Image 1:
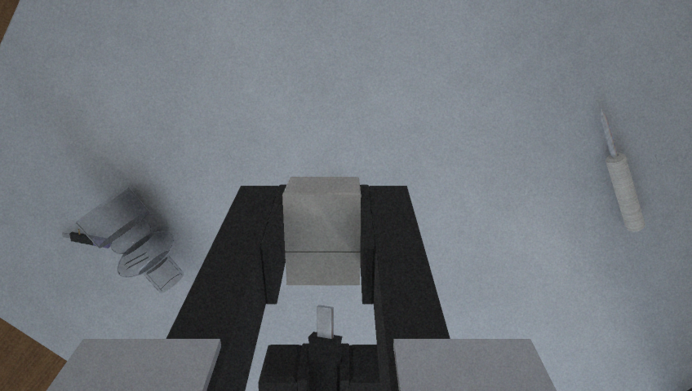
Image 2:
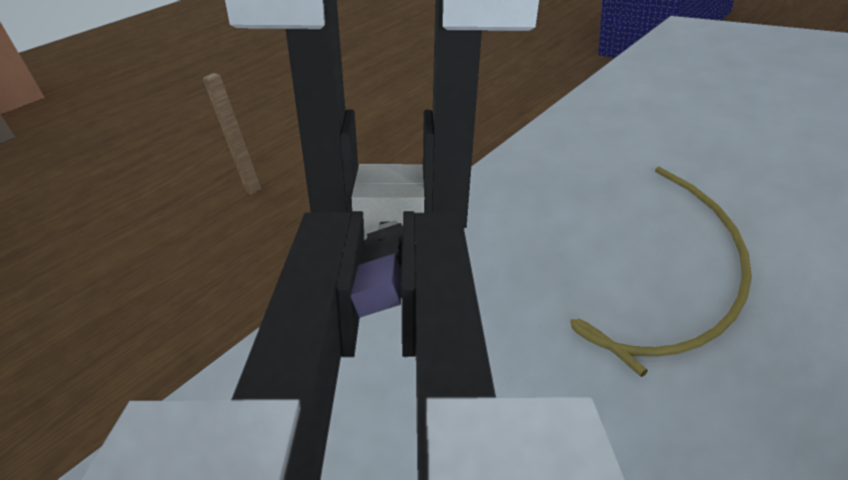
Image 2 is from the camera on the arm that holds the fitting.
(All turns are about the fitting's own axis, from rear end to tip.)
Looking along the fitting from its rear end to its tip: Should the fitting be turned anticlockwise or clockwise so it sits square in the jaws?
clockwise
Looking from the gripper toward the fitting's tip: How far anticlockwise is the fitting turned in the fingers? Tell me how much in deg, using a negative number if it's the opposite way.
19
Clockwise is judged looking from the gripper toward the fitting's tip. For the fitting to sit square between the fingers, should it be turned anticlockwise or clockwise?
clockwise
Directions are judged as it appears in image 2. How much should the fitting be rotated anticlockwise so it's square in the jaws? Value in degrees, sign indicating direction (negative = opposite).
-19
